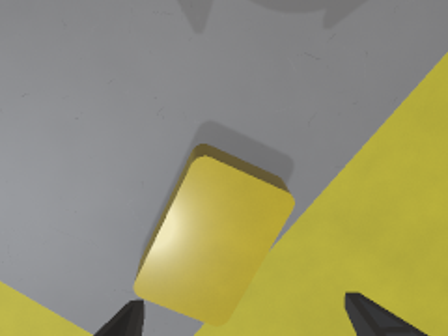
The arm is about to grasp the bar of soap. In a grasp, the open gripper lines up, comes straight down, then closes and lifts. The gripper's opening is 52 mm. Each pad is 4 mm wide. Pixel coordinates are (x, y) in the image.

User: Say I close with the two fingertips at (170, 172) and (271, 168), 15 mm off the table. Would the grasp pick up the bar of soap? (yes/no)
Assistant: no
